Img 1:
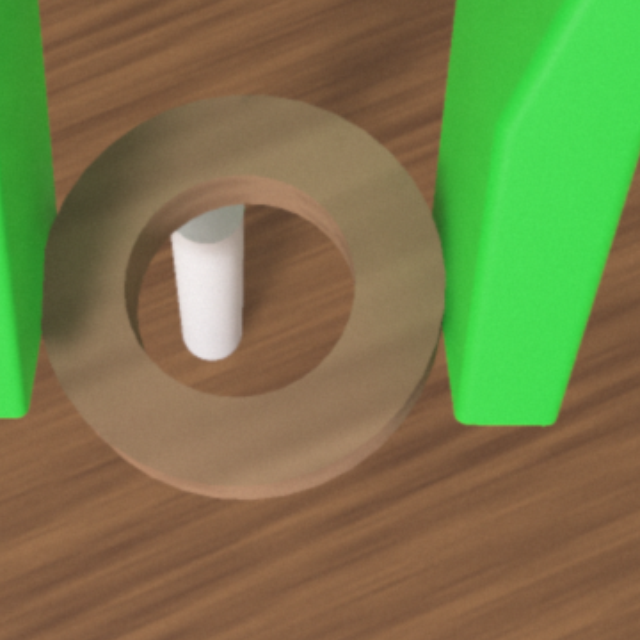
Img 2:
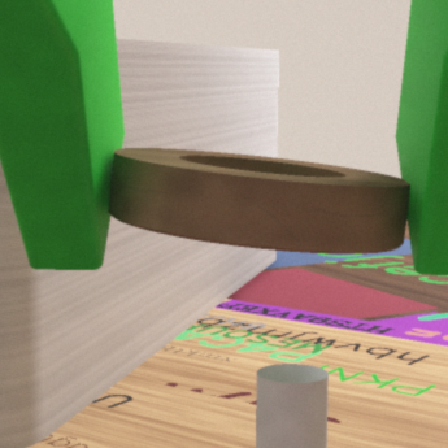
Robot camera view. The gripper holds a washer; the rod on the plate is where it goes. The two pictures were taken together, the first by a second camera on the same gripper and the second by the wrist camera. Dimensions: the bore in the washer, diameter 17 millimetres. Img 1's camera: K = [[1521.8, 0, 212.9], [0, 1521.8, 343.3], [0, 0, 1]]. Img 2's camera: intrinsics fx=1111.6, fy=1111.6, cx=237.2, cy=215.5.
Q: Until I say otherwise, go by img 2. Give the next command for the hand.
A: Swing the washer's top 6° left, pivoting on its leading end. Move the washer 3.7 mm right and 12.5 mm to the near side. Then push it straight on.
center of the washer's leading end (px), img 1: [246, 307]
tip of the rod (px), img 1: [206, 208]
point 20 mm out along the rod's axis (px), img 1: [201, 112]
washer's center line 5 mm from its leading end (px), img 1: [240, 288]
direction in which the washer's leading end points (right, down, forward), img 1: [0.11, 0.25, 0.96]
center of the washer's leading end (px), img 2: [255, 227]
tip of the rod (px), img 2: [292, 373]
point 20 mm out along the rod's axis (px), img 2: [295, 155]
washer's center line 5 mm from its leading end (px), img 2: [260, 178]
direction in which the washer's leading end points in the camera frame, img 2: [-0.11, 0.99, 0.12]
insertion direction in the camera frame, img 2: [-0.01, 0.99, 0.13]
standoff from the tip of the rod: 11.7 mm
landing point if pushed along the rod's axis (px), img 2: [254, 339]
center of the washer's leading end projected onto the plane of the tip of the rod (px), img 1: [245, 347]
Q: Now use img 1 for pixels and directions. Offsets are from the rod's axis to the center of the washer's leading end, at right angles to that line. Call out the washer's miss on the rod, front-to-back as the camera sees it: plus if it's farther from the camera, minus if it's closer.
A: -12.6 mm
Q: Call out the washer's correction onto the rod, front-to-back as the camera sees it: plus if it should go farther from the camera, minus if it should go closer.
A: +12.6 mm
